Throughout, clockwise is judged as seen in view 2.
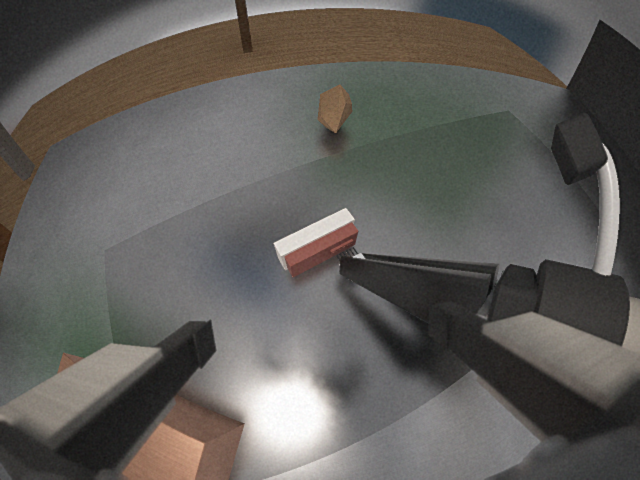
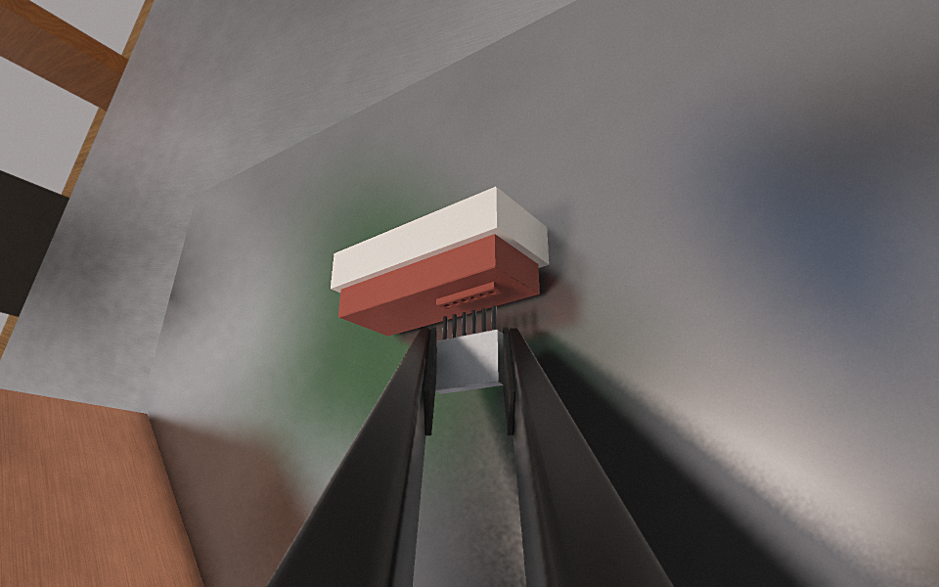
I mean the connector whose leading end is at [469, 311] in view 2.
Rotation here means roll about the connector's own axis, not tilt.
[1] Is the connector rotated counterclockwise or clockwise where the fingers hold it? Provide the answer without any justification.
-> Counterclockwise
